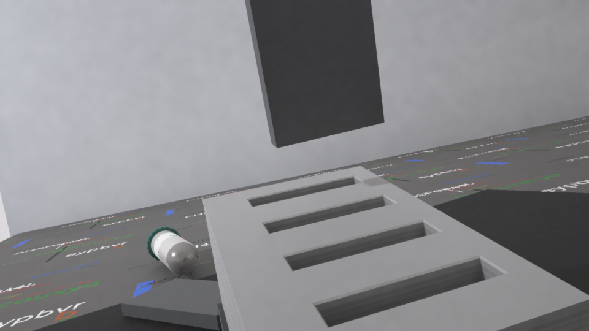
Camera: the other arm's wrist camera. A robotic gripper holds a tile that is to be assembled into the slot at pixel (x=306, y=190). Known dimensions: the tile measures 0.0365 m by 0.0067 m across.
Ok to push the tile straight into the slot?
No. Swing the tile's rear end 3° right, pivoting on its leading end. Move the tile 9.3 mm left and 1.9 mm closer to the camera. Then guide it straight in.

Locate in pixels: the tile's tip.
(328, 133)

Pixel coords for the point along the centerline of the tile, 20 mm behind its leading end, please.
(319, 70)

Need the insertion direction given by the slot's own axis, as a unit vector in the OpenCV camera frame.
[0.12, 0.95, 0.28]

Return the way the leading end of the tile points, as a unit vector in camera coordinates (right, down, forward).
[0.16, 0.94, 0.29]

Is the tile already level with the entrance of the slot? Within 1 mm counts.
no

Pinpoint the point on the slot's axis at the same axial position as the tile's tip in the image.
(299, 138)

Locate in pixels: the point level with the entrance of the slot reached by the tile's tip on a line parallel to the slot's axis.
(333, 185)

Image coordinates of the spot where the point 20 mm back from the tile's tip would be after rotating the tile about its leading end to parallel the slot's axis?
(322, 70)
